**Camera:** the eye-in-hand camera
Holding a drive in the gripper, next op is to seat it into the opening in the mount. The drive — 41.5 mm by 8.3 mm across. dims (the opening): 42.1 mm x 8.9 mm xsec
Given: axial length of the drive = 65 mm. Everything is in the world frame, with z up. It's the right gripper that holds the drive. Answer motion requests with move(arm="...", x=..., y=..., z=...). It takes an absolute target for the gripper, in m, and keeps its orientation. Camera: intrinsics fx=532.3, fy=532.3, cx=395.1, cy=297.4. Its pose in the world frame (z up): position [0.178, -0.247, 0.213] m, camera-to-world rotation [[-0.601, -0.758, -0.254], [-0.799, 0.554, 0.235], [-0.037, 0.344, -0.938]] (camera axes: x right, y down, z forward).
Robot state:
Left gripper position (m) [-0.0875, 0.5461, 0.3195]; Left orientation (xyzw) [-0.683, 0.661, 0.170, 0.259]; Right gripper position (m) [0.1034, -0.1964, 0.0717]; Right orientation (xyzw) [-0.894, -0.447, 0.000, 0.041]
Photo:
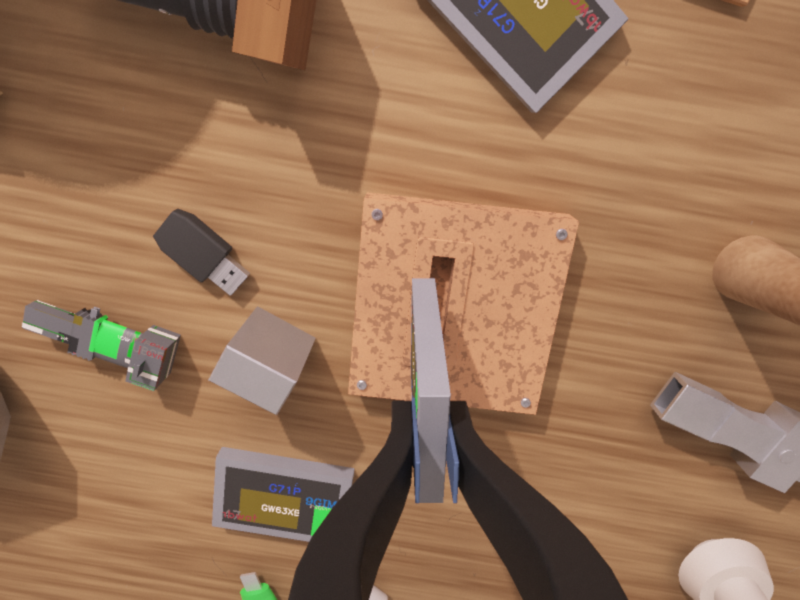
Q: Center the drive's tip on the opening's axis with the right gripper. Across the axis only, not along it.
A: move(arm="right", x=0.1029, y=-0.2036, z=0.0717)
